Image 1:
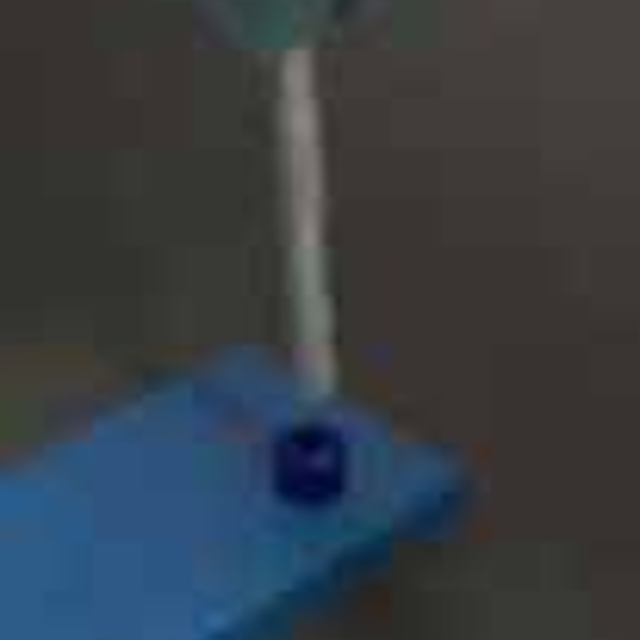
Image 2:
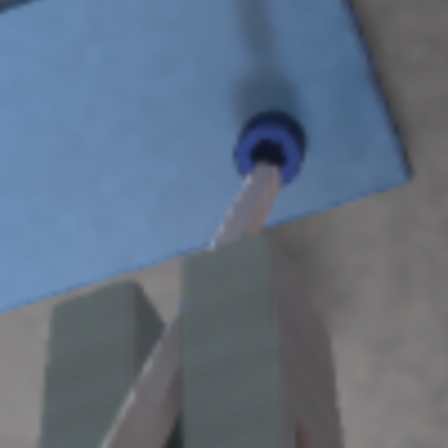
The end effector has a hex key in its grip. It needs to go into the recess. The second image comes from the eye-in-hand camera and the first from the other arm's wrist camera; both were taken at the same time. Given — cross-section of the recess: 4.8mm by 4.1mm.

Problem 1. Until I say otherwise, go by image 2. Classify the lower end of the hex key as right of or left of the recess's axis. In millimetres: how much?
0.6 mm right
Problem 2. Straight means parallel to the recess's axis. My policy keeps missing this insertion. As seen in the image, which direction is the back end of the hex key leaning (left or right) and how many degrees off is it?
Left, 1.9 degrees
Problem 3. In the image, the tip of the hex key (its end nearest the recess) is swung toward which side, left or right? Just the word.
right
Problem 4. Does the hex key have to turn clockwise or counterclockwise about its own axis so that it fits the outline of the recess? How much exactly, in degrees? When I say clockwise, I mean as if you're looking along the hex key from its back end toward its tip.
Unclear from this view: probably between 5.0° clockwise and 26.0° counterclockwise. I'd look again from closer, or from another side.
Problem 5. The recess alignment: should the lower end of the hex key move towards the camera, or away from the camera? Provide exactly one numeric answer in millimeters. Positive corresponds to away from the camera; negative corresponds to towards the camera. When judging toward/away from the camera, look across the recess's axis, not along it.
-0.5
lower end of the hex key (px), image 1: (314, 392)
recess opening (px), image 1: (309, 440)
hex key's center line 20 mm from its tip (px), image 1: (302, 221)
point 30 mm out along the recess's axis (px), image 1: (301, 187)
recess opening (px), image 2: (268, 156)
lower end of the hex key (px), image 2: (265, 179)
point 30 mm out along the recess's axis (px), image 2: (234, 245)
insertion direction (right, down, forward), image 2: [0.16, -0.27, 0.95]
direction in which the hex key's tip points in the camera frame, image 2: [0.19, -0.25, 0.95]
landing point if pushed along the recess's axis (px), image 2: (271, 162)
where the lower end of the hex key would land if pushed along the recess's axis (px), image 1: (315, 443)
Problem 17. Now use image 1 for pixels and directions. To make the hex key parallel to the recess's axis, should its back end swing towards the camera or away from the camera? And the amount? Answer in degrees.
0.8° towards
